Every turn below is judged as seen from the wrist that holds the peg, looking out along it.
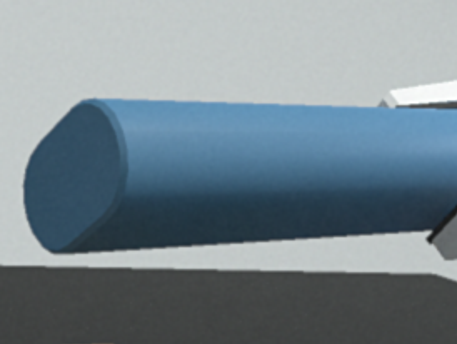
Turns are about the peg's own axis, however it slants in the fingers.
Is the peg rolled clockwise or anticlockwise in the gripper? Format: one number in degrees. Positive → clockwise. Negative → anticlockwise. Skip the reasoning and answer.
-13.1
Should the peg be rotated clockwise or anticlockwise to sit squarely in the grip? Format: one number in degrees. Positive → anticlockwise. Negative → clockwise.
-13.1
